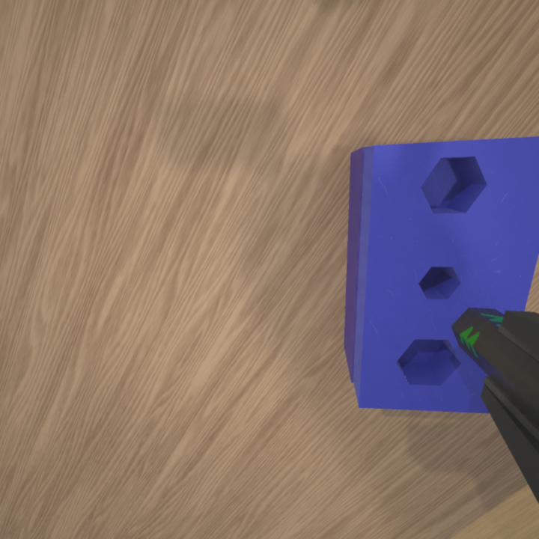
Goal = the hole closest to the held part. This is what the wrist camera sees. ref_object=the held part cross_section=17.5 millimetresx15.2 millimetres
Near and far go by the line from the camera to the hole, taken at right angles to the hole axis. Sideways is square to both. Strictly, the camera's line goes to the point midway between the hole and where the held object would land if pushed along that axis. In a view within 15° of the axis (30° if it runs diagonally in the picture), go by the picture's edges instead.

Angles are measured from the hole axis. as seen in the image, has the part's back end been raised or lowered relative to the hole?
it's been raised.
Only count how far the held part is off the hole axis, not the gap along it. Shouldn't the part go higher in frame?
Yes
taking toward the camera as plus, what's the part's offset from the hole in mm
-3.8 mm
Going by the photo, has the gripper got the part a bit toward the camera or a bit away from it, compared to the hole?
A bit away from the camera, 3.8 mm.
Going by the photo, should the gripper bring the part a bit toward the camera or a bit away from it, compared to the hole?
A bit toward the camera, 3.8 mm.
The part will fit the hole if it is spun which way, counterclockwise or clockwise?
counterclockwise
